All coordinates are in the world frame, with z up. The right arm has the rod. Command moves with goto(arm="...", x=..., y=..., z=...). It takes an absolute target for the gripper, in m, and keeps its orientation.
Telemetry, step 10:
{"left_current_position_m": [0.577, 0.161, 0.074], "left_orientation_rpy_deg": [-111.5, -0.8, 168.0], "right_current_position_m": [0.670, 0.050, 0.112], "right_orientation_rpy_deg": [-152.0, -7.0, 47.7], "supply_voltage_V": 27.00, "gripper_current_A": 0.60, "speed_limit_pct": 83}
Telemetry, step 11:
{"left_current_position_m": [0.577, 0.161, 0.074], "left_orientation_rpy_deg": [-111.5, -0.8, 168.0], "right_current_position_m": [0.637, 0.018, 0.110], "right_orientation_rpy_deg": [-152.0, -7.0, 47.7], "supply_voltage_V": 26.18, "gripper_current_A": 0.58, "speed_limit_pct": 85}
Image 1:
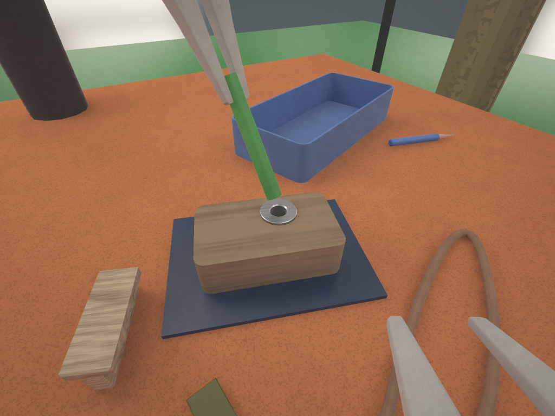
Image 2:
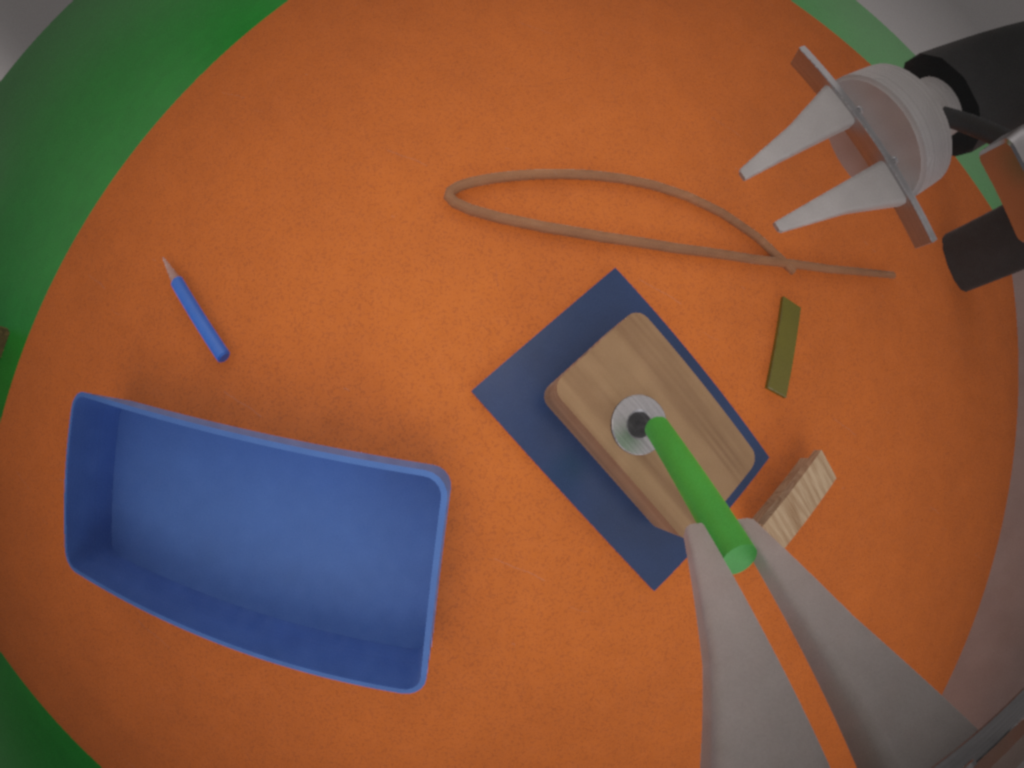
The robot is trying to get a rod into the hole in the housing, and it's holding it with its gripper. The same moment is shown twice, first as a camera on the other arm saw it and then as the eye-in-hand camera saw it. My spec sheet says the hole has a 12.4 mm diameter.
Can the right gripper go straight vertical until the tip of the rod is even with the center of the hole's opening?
goto(arm="right", x=0.637, y=0.018, z=0.097)
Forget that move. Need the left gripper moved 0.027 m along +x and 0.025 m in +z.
goto(arm="left", x=0.604, y=0.161, z=0.099)
